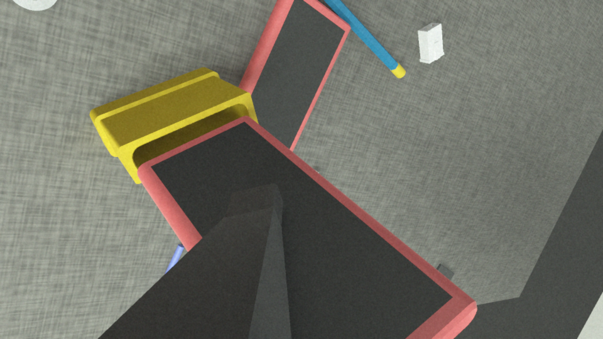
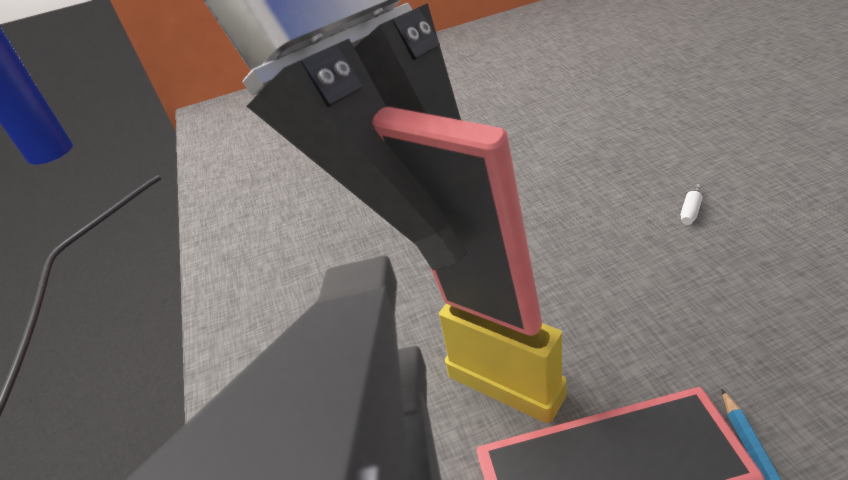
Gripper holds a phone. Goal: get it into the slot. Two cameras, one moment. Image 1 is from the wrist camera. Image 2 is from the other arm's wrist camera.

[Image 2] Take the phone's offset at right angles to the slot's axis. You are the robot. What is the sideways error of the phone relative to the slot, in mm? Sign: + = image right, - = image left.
-2.7 mm
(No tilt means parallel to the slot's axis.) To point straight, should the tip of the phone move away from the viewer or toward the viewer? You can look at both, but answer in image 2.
toward
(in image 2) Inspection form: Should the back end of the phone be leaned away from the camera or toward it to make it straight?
The back end should be leaned 9° away from the camera.
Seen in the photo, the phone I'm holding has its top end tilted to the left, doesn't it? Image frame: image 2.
Yes
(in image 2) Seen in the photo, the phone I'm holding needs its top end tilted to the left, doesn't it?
No
